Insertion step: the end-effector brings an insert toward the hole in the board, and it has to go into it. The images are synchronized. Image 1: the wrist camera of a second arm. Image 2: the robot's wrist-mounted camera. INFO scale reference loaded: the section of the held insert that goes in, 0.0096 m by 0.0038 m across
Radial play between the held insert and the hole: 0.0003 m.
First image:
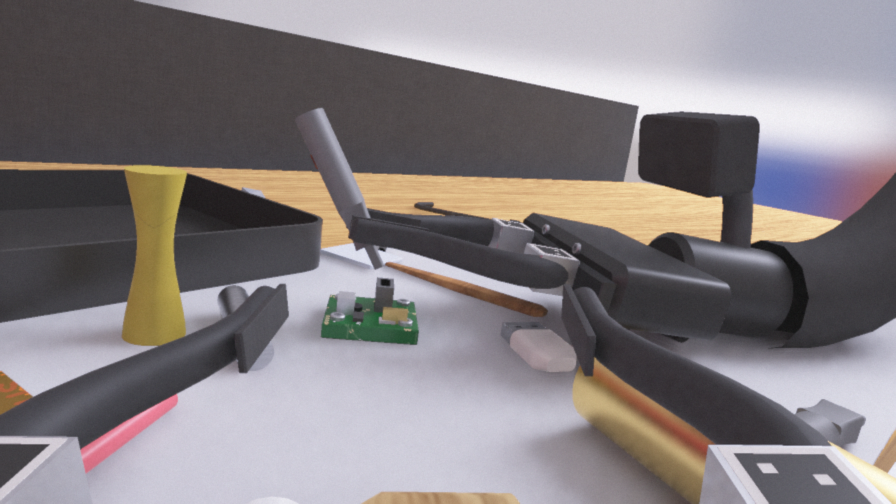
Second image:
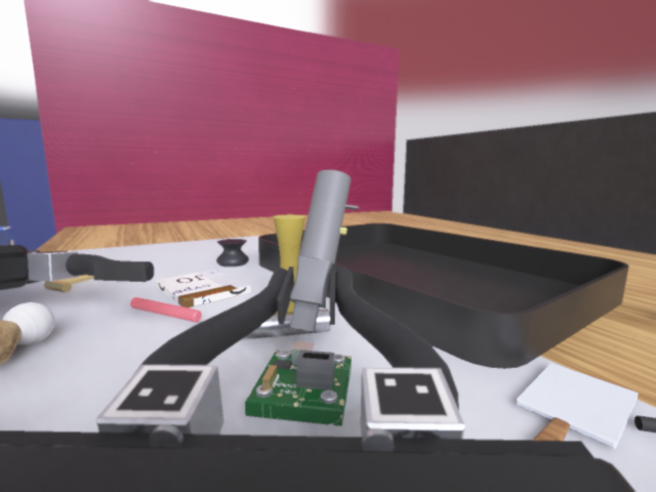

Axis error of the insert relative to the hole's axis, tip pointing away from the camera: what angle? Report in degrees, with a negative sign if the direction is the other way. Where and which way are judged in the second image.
-28.7
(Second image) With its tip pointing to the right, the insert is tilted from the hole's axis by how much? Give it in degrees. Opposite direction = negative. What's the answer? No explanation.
-12.0
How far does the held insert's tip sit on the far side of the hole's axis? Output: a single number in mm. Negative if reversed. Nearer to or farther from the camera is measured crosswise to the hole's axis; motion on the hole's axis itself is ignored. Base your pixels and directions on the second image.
4.6
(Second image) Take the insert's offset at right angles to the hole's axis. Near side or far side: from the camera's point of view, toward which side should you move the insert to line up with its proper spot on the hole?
Near side
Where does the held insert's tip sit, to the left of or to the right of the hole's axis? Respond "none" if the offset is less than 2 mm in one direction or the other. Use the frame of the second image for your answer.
Left
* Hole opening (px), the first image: (385, 282)
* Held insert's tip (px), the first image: (379, 266)
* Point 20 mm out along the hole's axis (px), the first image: (390, 237)
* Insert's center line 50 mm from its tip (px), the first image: (327, 154)
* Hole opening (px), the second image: (316, 356)
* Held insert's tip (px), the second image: (302, 329)
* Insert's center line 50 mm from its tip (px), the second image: (326, 212)
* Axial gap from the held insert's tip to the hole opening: 8.6 mm
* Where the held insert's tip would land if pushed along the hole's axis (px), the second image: (302, 350)
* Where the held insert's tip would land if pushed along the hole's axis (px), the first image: (377, 286)
